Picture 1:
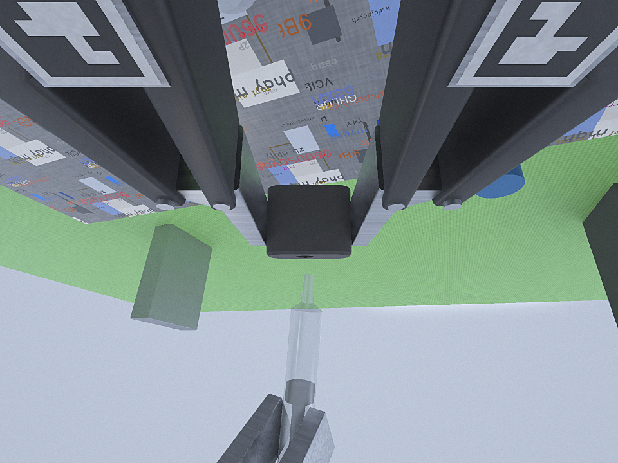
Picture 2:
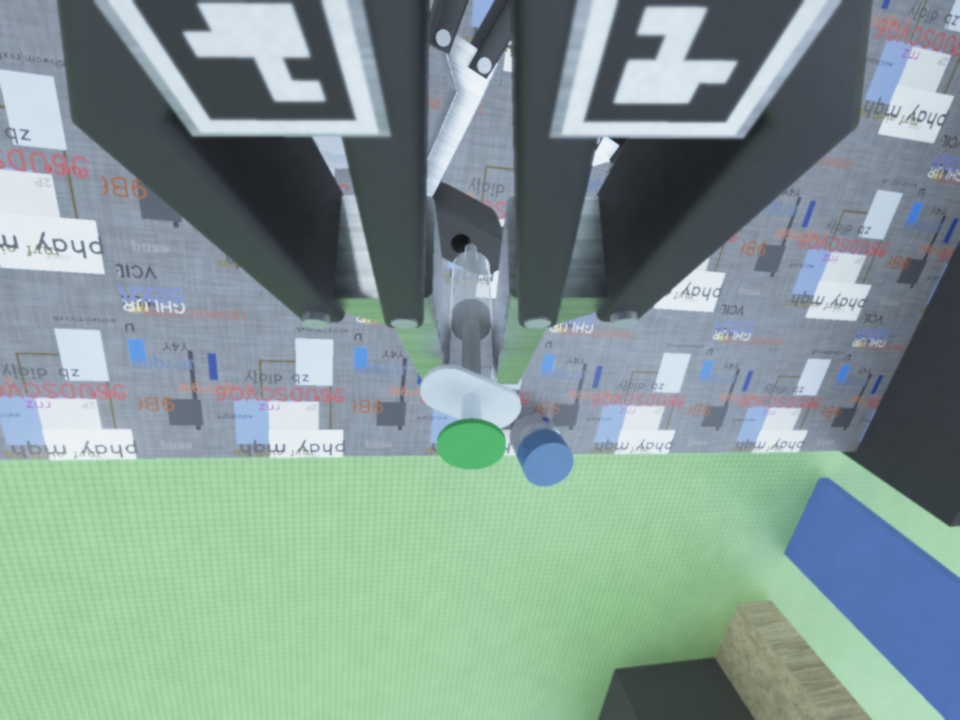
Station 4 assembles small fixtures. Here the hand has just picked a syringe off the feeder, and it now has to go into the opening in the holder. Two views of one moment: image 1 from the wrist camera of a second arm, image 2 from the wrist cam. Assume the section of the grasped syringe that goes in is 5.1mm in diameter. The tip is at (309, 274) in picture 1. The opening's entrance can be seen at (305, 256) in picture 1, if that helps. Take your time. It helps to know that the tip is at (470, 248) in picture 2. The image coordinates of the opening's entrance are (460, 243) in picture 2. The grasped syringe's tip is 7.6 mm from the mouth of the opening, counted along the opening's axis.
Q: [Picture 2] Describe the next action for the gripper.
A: Tilt the syringe's back end 6° to the right, pivoting on its tip. Shift the syringe 3.3 mm to the left. Then push it straight in.
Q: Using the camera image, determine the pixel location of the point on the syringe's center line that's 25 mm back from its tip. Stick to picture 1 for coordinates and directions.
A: (304, 336)
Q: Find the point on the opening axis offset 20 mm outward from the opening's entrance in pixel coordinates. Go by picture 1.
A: (305, 304)
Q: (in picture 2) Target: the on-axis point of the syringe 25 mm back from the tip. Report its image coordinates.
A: (470, 283)
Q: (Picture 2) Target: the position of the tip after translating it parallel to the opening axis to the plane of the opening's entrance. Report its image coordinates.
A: (468, 239)
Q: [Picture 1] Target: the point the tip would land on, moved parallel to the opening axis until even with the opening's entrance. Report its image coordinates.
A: (309, 255)
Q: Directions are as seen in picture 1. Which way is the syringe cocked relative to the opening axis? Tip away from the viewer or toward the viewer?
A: Toward
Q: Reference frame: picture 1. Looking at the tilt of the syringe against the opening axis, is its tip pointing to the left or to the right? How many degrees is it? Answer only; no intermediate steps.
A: 5° right
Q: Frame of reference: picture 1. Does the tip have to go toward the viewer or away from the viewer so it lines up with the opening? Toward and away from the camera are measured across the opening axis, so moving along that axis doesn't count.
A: Away
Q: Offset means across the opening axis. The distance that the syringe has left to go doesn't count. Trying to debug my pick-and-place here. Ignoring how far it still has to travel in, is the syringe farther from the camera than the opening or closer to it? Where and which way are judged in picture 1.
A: Closer
